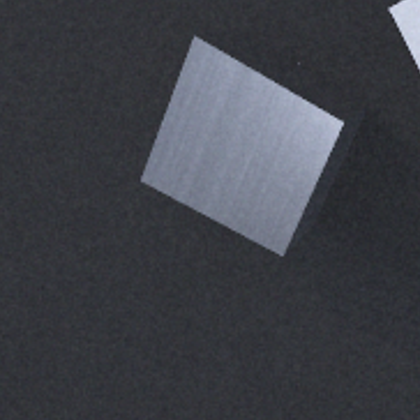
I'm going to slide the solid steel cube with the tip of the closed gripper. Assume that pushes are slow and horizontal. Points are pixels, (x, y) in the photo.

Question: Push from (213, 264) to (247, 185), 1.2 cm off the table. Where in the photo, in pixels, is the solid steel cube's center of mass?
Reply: (261, 140)

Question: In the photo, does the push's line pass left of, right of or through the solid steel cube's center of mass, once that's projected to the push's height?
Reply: Through it

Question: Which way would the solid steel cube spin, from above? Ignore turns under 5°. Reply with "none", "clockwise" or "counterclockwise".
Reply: none
